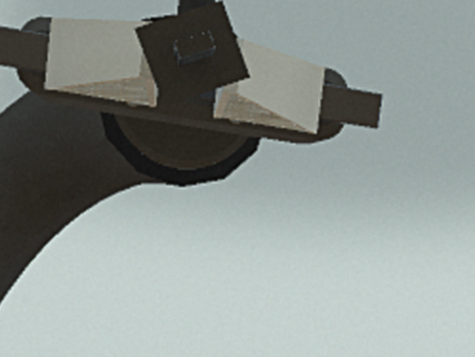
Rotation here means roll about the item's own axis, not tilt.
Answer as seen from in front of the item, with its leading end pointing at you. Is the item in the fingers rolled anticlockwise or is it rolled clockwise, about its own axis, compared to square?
Anticlockwise
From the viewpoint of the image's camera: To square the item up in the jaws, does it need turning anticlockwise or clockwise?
Clockwise
